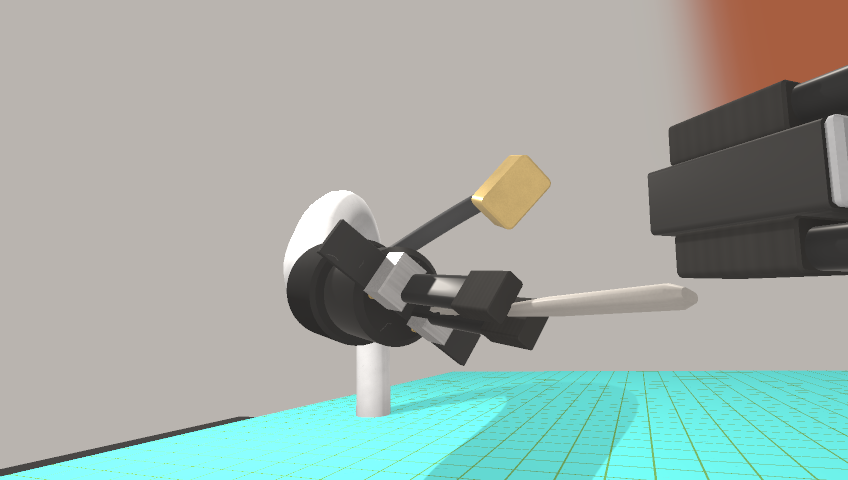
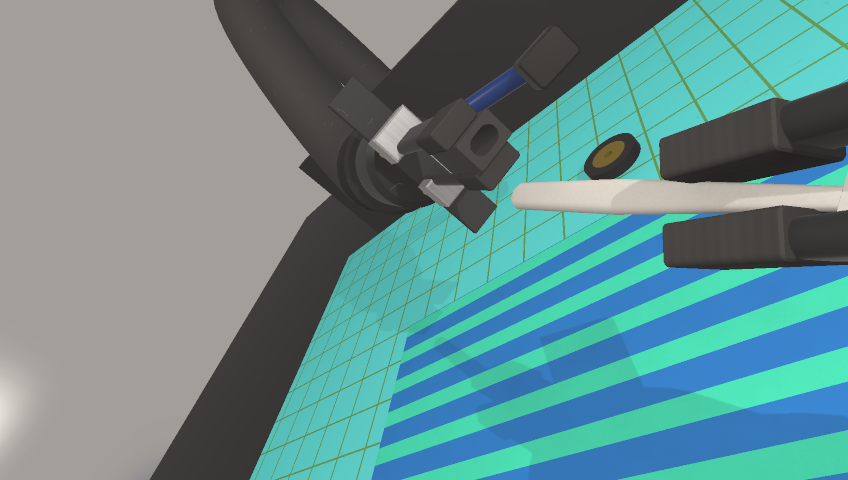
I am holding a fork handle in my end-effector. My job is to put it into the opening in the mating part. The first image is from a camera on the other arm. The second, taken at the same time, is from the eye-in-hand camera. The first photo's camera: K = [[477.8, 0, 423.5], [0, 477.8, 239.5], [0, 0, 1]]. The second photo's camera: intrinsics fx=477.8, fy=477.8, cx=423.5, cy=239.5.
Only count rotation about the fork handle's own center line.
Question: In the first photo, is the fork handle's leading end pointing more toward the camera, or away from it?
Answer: Toward

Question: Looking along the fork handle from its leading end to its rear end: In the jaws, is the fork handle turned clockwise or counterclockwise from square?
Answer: Counterclockwise

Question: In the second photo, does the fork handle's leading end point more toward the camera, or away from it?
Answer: Away
